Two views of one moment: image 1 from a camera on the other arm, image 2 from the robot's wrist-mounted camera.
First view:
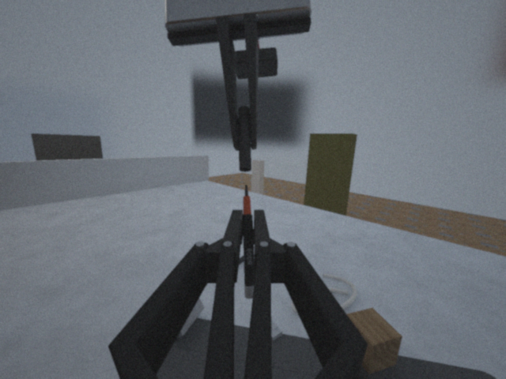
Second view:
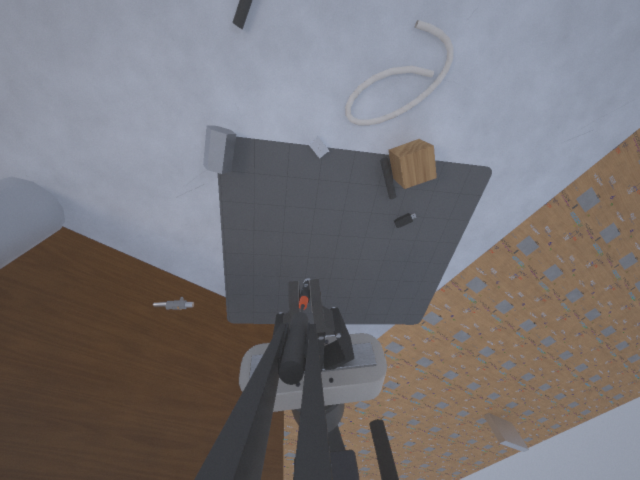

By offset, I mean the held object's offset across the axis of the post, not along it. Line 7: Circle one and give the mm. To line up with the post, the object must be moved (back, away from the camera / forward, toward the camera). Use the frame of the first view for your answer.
Back, away from the camera, 1 mm
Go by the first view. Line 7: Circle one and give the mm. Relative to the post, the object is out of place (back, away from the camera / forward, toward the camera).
Forward, toward the camera, 1 mm
